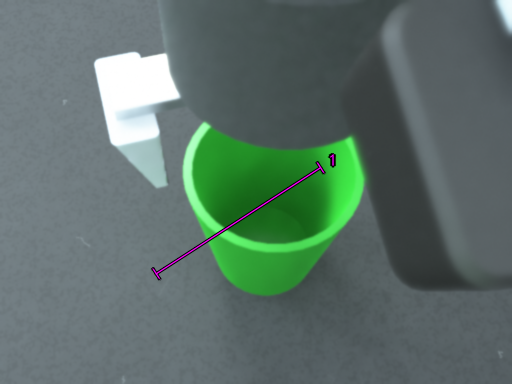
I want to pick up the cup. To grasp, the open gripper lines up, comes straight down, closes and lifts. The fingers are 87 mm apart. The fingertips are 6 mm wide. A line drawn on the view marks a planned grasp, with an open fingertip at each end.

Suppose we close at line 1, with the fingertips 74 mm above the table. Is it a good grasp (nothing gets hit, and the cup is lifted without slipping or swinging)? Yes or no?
Yes

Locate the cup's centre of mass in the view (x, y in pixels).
[268, 215]
